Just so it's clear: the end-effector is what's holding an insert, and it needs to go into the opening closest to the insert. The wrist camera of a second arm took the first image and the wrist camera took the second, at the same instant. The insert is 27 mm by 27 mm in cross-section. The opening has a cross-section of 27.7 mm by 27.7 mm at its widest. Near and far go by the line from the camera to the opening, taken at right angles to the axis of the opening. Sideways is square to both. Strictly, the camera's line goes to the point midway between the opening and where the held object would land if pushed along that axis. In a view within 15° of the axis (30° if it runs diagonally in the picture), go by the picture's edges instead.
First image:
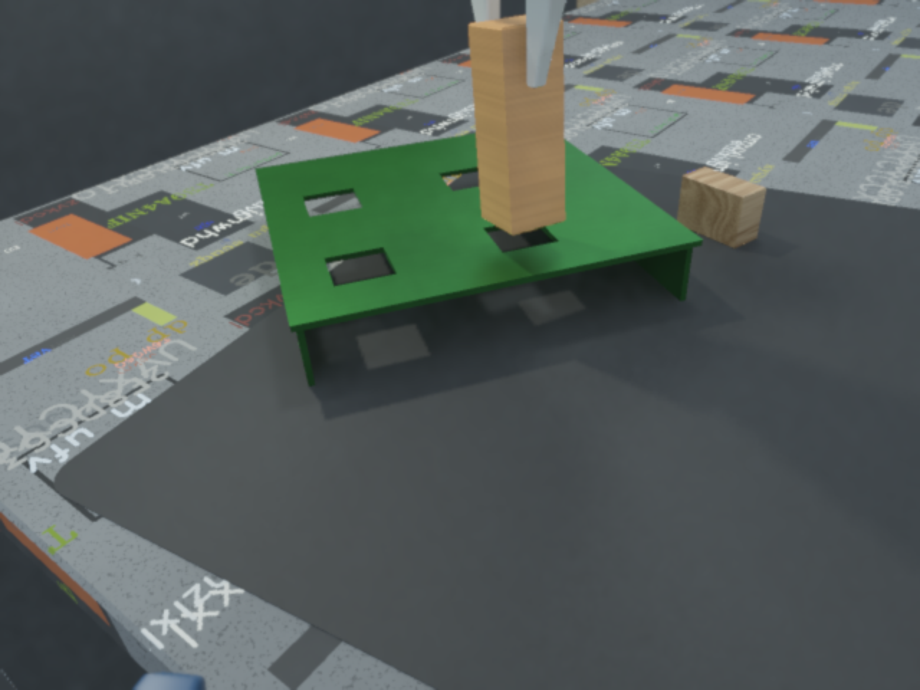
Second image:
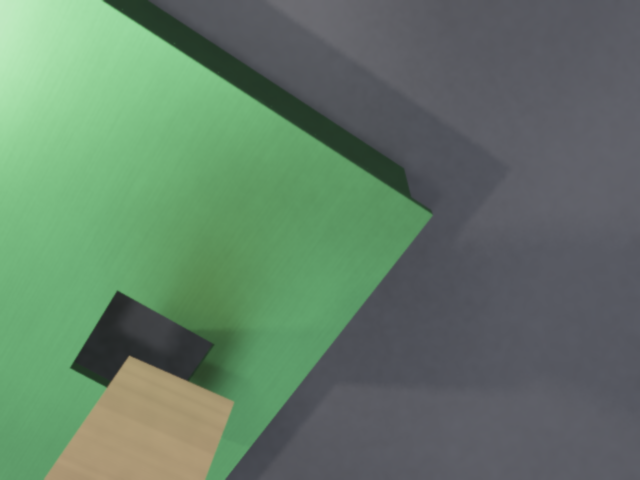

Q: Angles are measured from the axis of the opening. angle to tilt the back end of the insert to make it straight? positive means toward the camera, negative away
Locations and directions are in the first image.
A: +5°
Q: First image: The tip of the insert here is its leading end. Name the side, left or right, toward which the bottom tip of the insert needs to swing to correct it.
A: left
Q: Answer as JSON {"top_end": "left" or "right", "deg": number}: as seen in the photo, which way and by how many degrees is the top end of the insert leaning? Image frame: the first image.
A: {"top_end": "left", "deg": 2}
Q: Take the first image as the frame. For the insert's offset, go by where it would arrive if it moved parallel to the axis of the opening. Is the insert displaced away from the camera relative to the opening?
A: No
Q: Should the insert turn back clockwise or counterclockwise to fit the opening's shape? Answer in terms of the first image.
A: clockwise
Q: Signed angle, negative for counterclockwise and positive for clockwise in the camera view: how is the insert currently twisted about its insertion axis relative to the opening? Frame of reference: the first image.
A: -9°
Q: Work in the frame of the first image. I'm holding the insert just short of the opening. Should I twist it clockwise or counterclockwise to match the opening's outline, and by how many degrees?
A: Clockwise, 9 degrees.
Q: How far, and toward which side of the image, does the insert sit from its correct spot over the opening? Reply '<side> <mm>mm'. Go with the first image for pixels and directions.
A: right 1.3mm
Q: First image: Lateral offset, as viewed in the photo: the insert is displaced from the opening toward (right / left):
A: Right
